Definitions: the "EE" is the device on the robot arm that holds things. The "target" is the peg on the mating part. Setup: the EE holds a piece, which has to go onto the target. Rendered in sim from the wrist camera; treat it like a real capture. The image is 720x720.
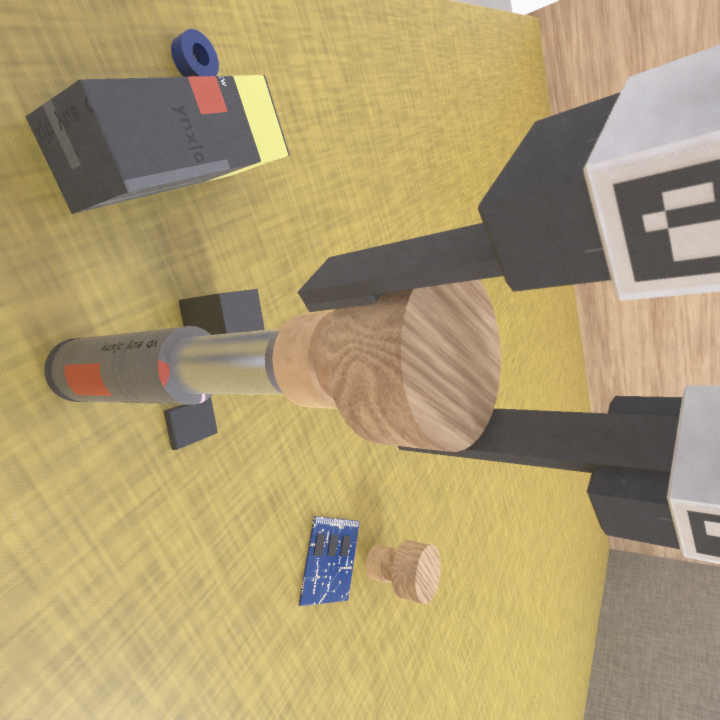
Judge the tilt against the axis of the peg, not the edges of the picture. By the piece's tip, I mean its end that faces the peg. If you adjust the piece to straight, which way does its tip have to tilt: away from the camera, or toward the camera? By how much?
Toward the camera, 7 degrees
